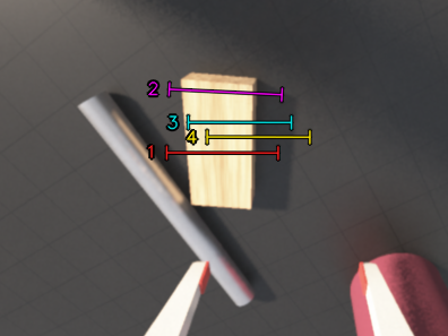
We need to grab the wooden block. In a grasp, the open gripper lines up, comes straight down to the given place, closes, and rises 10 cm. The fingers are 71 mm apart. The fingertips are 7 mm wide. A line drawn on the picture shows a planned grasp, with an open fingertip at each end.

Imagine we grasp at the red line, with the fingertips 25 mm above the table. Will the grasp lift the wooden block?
No
